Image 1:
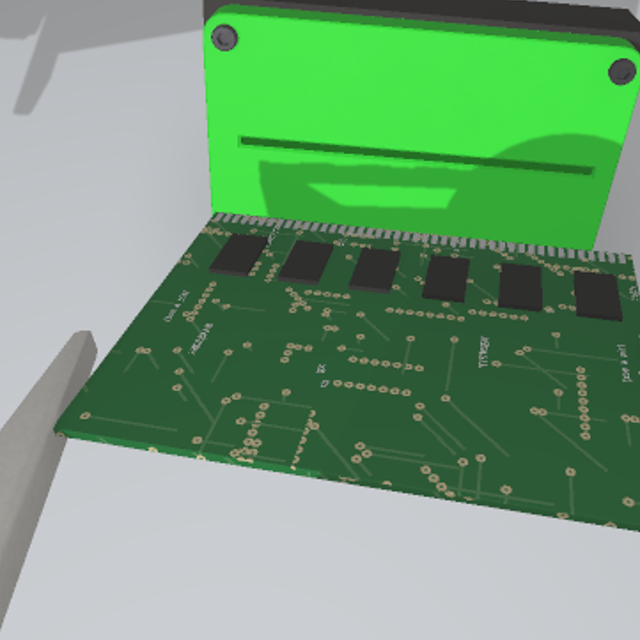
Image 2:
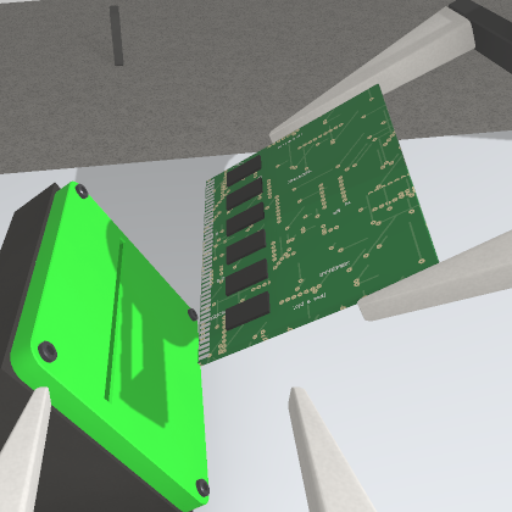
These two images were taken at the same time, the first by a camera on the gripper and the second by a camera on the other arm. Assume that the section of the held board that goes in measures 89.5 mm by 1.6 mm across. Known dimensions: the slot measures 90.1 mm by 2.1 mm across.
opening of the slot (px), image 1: [415, 157]
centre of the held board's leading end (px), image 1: [413, 234]
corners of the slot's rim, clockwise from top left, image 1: [246, 138], [586, 168], [584, 175], [247, 145]
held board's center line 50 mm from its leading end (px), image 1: [369, 392]
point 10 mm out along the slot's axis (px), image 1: [415, 174]
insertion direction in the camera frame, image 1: [0.06, -0.55, 0.83]
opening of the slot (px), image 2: [116, 307]
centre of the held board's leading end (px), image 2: [203, 260]
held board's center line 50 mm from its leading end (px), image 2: [344, 190]
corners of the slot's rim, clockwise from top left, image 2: [121, 240], [124, 244], [110, 397], [106, 393]
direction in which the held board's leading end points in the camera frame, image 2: [-0.80, 0.36, 0.49]
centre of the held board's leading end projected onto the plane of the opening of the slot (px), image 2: [119, 311]
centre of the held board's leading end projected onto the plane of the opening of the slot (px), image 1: [413, 162]
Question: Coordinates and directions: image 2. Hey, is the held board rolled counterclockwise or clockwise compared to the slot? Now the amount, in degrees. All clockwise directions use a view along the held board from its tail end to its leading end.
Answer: counterclockwise, 4°
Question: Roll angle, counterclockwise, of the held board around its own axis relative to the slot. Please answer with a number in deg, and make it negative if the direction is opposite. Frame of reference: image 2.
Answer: 4
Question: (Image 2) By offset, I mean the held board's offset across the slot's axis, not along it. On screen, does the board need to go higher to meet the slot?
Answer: Yes
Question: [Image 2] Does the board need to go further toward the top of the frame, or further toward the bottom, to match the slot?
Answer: Further toward the top
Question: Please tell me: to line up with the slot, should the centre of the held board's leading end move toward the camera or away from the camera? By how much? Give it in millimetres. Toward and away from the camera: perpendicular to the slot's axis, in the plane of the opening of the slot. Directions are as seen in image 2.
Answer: toward, 0.5 mm
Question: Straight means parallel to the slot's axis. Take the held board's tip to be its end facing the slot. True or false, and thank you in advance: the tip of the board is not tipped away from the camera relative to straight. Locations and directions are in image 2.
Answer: False
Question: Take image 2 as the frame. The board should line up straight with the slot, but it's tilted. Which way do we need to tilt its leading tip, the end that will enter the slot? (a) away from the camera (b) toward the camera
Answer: b
